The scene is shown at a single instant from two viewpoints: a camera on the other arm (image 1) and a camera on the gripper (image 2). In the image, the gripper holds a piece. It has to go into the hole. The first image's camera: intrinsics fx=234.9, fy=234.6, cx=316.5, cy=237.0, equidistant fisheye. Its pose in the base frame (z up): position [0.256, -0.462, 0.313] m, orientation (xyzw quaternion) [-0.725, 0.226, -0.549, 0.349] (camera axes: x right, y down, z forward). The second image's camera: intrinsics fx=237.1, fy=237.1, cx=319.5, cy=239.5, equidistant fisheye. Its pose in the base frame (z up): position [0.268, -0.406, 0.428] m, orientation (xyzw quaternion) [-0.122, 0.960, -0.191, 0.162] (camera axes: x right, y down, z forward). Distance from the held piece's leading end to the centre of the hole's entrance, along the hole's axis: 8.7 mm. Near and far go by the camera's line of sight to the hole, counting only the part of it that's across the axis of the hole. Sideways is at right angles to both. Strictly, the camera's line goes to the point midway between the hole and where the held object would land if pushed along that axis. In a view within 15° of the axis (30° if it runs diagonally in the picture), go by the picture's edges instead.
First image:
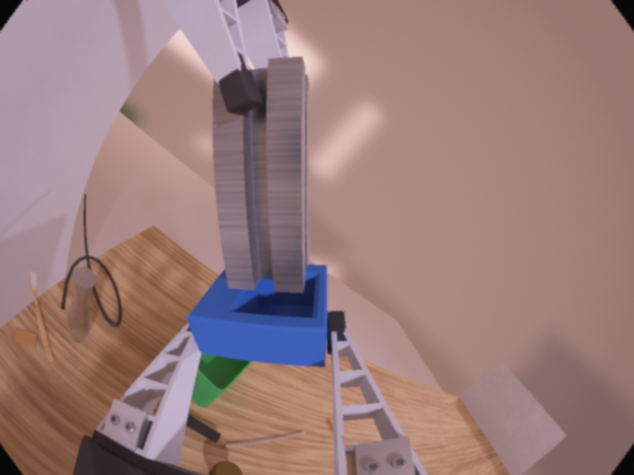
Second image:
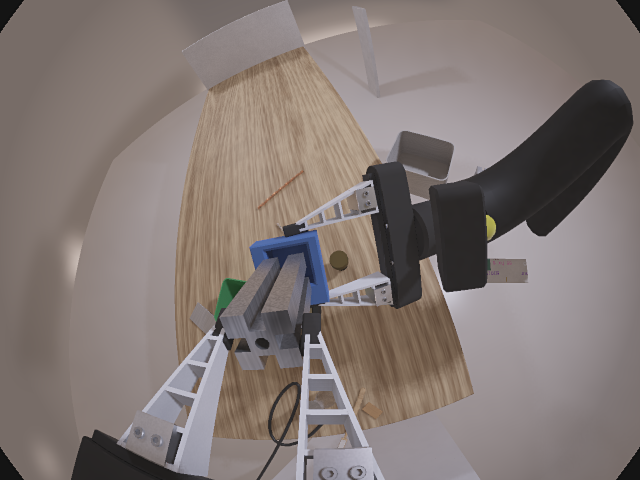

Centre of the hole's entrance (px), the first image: [278, 290]
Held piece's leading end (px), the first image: [272, 272]
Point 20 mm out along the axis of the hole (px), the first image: [275, 249]
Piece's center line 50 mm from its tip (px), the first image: [266, 153]
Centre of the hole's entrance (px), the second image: [289, 268]
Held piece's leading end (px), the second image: [287, 275]
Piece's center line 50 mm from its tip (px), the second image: [275, 308]
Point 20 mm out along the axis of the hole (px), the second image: [286, 277]
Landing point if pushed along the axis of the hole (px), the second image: [289, 271]
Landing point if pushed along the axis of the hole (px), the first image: [273, 288]
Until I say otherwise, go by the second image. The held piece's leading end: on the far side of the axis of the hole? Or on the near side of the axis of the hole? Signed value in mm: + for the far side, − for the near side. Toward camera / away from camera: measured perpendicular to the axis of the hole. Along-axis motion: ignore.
2.8
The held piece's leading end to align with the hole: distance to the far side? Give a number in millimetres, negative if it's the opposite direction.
-2.8
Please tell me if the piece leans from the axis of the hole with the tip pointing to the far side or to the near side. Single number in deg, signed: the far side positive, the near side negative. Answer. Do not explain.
0.0
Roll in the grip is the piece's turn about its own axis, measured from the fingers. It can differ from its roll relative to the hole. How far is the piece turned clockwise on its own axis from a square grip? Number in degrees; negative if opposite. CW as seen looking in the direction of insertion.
-11.5
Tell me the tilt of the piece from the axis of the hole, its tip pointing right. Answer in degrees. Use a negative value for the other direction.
0.0
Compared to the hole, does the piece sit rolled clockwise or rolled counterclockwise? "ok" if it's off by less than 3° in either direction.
ok
